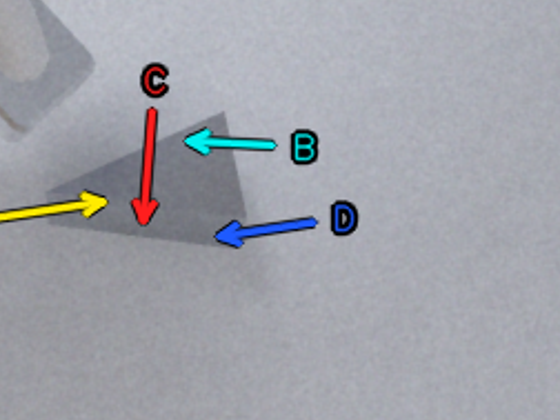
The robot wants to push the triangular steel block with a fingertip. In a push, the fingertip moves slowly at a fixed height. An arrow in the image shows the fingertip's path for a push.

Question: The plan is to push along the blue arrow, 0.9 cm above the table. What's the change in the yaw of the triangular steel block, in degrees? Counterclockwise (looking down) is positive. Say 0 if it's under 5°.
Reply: -28
